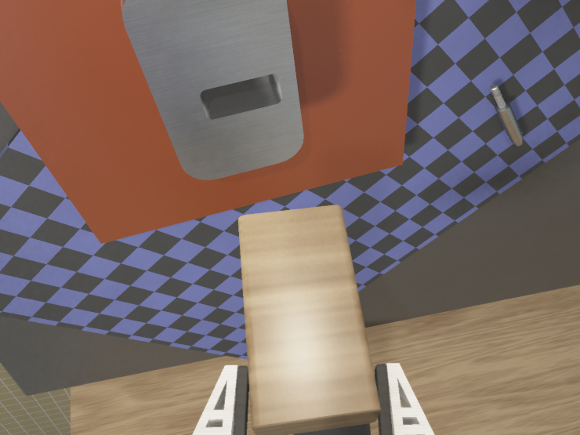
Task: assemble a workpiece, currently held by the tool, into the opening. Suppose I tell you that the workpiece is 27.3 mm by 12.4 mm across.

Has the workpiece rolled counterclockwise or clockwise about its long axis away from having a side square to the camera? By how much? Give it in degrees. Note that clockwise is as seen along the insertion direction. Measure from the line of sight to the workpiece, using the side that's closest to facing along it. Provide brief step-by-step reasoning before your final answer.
Across its leading end, its midline runs from (239, 227) to (341, 216)
Square to the camera, that would run from (240, 228) to (341, 215)
So it's rolled about 2° clockwise
Final answer: 2 degrees clockwise

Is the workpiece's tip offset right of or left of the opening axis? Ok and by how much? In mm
3.1 mm right

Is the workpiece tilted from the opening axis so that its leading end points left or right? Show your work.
Leading end at (290, 221)
50 mm back along its center line: (315, 414)
If it were straight, that would be at (347, 401)
The difference has a component of 34.5 px left
At about 4.65 px/mm, that's 34.5 / 4.65 = 7.4 mm
Its back end leans asin(7.4 / 50) = 9° that way, so its leading end points right
Final answer: Right

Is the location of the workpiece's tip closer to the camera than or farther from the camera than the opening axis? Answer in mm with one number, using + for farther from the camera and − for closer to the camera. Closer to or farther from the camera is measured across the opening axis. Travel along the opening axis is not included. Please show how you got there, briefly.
Leading end at (290, 221), opening at (242, 97)
Gap along the axis ≈ 68.1 mm
Pushed straight in, it lands at (243, 70)
Its miss has a component of 25.3 px closer to the camera
Scale that way ≈ 2.33 px/mm
Offset = 25.3 / 2.33 = 10.9 mm
Final answer: -10.9

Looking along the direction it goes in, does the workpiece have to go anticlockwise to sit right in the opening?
Yes

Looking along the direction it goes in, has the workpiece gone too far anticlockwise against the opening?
No

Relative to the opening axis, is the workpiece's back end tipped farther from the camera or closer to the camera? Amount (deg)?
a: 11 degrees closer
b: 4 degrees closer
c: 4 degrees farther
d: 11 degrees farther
c

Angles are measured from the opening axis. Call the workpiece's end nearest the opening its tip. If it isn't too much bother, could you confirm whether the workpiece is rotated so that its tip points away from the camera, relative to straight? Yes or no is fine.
No
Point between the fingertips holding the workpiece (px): (312, 367)
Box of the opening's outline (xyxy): [198, 72, 282, 120]
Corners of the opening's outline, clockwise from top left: (198, 91), (278, 72), (282, 102), (207, 120)
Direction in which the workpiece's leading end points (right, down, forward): [-0.13, -0.84, 0.53]
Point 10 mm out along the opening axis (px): (247, 115)
